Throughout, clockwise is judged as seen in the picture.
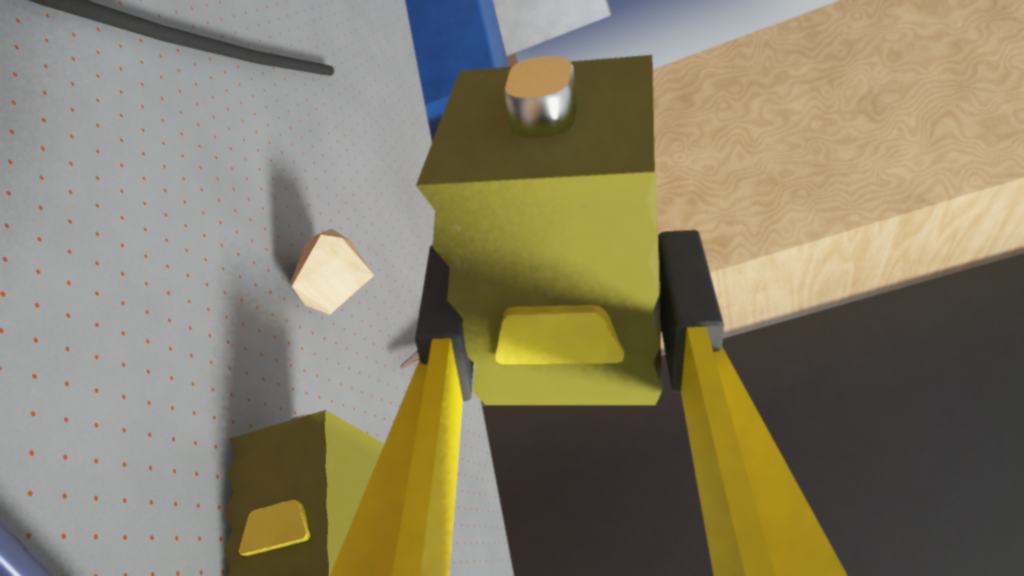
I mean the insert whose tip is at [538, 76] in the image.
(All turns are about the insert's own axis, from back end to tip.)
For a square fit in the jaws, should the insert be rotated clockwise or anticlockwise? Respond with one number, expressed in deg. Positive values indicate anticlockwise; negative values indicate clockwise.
6

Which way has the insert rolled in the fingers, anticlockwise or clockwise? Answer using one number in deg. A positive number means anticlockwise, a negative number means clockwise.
-6
